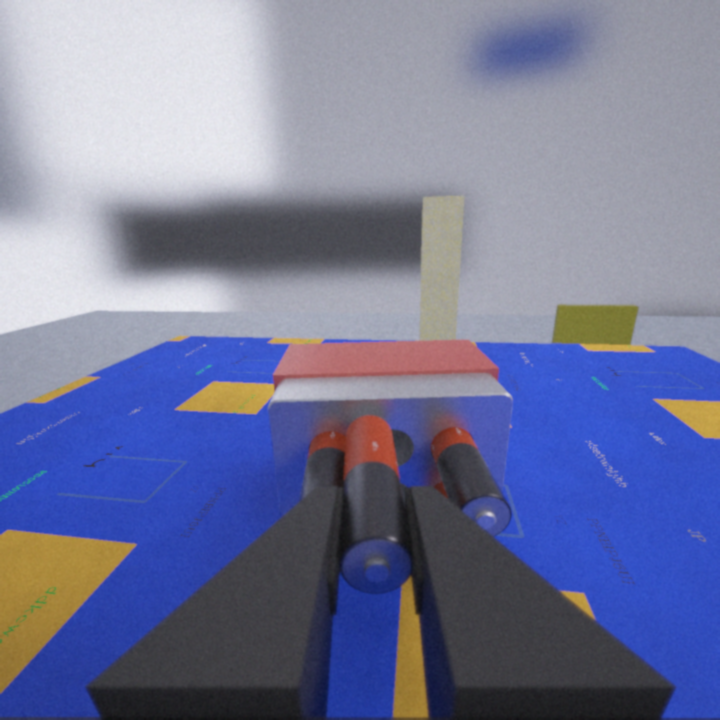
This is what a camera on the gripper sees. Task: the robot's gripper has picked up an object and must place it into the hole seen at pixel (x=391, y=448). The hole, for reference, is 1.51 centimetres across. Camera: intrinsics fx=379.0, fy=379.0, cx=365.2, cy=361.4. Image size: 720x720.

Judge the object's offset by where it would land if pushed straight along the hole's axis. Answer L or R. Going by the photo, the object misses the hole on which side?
L
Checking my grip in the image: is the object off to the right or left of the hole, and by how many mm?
Left, 6.8 mm
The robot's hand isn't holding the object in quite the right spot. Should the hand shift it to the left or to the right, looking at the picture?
It should shift it to the right.
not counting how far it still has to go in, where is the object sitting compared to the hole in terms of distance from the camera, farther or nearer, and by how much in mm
nearer, 9.9 mm
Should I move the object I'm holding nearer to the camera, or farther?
I should move it farther.
